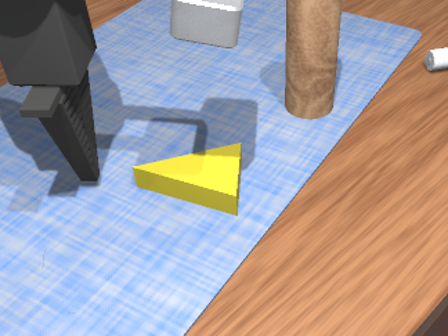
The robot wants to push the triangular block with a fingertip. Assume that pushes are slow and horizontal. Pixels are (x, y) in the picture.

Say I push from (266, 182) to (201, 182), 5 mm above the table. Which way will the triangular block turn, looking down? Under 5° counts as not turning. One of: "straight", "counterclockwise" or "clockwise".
straight
